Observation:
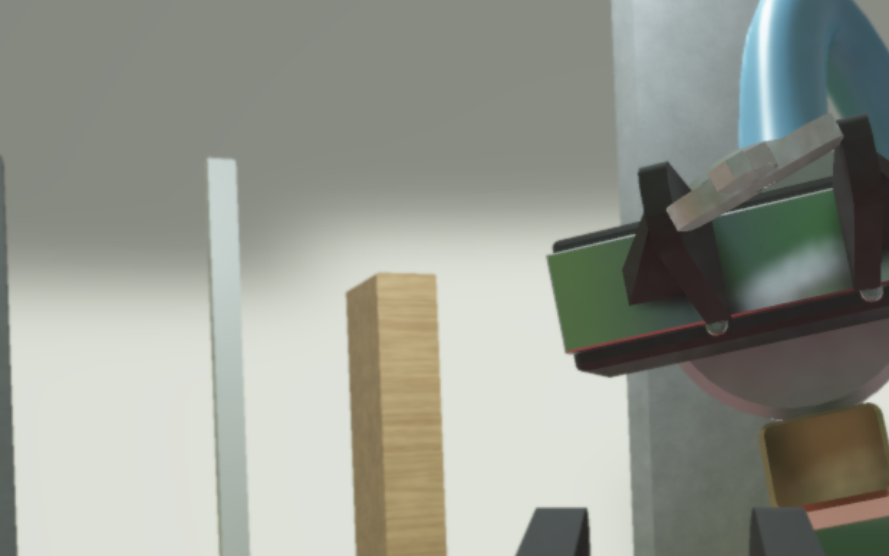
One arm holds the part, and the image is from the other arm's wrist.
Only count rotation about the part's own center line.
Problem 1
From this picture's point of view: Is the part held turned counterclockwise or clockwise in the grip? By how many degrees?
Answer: 17° counterclockwise
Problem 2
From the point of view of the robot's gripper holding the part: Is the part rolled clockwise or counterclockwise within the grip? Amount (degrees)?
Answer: 17° clockwise
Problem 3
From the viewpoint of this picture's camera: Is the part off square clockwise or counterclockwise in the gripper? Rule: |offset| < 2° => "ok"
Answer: counterclockwise
